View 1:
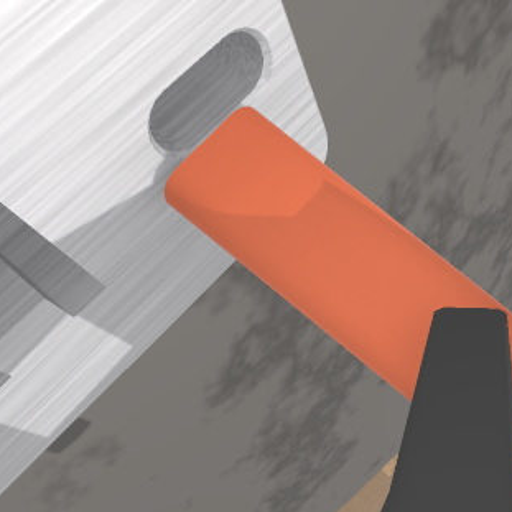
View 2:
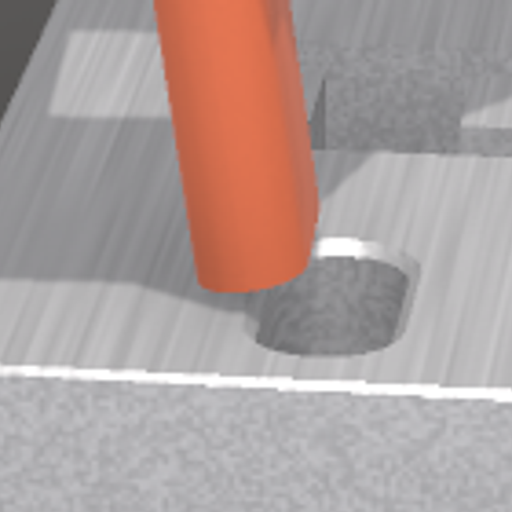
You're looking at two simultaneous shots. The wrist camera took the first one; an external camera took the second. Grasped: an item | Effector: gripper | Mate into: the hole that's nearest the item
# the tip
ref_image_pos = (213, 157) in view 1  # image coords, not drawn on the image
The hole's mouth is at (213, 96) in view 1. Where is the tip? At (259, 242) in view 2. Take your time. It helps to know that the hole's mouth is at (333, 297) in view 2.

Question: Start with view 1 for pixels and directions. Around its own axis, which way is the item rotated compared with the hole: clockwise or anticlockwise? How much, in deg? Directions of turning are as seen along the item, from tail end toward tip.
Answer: 2 degrees anticlockwise

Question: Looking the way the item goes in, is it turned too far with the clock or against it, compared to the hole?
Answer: Against it

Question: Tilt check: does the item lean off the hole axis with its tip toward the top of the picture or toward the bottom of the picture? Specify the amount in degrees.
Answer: 3 degrees up

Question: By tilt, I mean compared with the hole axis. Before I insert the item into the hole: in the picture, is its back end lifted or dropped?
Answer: Dropped

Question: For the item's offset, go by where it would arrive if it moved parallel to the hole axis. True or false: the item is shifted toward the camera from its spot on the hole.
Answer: False

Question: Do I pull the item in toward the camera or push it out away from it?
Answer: Pull it in toward the camera, 4 mm.

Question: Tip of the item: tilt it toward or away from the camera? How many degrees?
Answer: Away, 9°

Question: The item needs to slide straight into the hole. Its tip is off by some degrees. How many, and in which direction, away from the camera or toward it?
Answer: 9 degrees, toward the camera.
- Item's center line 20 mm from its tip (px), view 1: (309, 235)
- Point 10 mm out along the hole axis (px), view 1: (260, 129)
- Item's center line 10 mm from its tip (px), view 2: (240, 122)
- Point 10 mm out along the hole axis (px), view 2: (336, 175)
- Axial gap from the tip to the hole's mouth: 2 mm
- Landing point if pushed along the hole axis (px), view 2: (258, 265)
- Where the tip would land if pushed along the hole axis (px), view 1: (204, 151)
